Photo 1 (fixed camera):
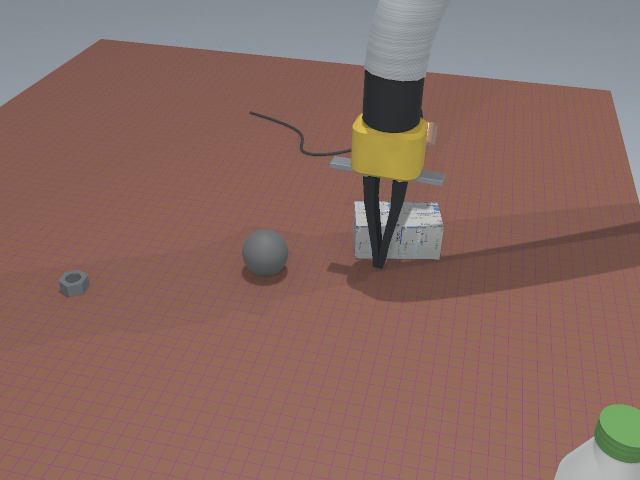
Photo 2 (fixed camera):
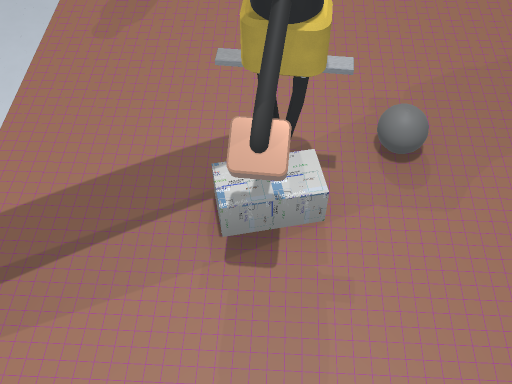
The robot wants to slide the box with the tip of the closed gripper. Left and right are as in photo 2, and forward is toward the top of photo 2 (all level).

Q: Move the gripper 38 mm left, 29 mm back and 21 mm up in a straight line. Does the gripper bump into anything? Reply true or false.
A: true
